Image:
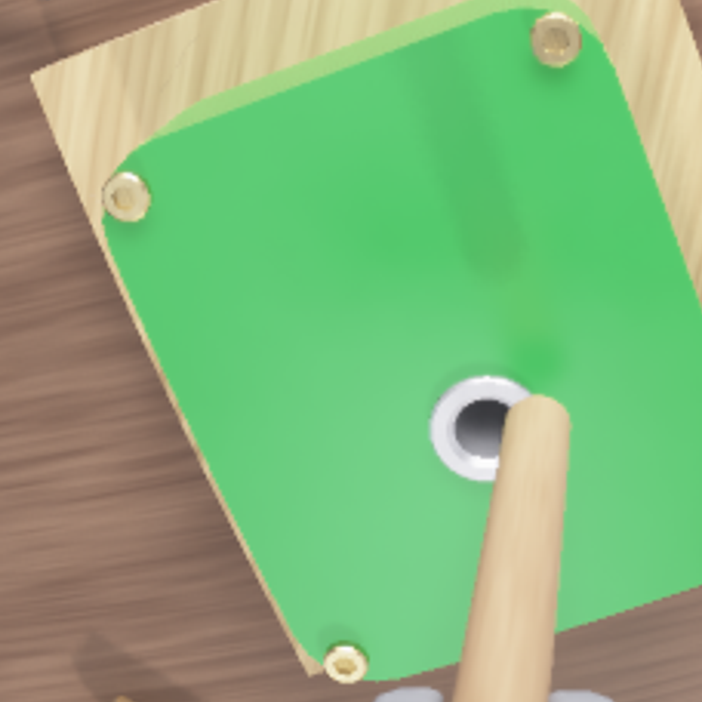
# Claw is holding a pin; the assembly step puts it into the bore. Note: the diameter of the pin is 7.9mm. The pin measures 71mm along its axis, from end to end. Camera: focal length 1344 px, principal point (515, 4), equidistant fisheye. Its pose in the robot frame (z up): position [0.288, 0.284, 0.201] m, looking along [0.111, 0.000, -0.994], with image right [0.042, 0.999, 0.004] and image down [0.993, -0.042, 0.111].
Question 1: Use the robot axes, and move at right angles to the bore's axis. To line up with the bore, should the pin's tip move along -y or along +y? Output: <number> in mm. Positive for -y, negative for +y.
6
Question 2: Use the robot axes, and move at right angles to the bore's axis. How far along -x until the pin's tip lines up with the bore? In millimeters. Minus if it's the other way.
-5
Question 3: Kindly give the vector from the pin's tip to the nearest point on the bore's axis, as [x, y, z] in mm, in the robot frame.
[4.7, -6.5, 0.0]
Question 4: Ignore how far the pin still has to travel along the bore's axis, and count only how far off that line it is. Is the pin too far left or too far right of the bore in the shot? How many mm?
Right, 6 mm
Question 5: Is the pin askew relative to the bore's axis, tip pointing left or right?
Right
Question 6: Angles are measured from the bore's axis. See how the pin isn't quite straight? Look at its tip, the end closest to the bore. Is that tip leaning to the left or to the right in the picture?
Right
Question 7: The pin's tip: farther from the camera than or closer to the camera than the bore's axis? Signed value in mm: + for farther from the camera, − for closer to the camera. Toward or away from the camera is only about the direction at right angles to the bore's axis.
-5
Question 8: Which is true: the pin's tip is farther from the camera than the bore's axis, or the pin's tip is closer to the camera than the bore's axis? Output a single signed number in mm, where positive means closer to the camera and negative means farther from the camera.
5
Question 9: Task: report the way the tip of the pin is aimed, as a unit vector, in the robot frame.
[0.00, 0.07, -1.00]
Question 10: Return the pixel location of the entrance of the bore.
(487, 432)
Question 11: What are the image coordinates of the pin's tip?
(537, 425)
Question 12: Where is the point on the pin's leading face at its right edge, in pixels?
(570, 426)
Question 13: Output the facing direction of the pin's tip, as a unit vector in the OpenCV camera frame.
[0.07, -0.12, 0.99]
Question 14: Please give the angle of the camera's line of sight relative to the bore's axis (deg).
25
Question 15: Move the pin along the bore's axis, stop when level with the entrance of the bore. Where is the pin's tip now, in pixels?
(536, 396)
